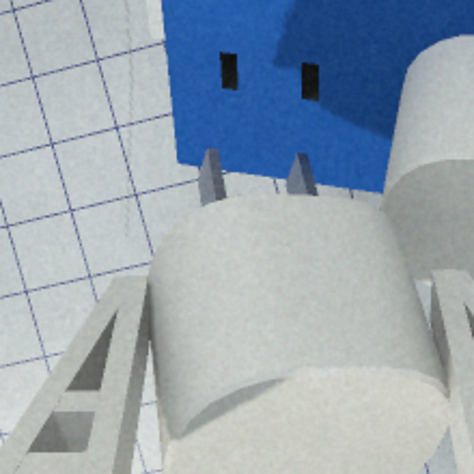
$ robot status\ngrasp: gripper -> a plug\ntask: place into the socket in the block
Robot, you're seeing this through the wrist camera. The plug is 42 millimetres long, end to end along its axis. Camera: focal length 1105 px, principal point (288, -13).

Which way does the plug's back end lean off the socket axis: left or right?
Right
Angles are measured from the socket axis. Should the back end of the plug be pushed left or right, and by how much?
Left, 22°
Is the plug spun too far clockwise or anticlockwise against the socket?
clockwise
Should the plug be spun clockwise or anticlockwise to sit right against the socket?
anticlockwise
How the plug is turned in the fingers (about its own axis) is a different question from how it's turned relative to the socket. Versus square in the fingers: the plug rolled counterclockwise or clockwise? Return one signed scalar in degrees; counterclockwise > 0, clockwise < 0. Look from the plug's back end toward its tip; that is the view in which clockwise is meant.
-16
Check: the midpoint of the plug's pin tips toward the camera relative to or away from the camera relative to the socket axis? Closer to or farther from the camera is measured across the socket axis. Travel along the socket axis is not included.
Toward
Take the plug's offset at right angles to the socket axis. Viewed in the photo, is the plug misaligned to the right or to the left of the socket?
Right
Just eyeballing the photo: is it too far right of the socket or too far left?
It's too far right.
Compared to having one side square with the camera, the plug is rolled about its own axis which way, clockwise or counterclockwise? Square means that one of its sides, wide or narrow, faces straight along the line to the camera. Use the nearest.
Clockwise
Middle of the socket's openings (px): (269, 76)
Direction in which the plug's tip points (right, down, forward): [-0.18, -0.60, 0.78]
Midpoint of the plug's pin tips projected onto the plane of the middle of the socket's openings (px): (281, 74)
